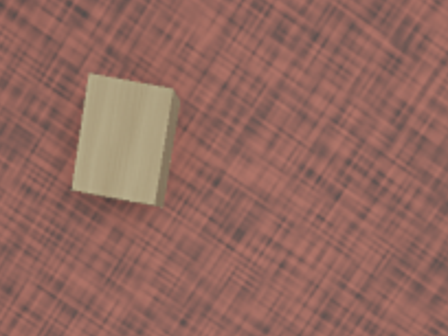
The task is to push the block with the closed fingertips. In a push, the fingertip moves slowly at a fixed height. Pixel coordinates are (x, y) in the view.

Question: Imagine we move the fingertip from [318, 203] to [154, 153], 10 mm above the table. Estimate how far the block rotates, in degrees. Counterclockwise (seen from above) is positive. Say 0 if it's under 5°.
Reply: 0
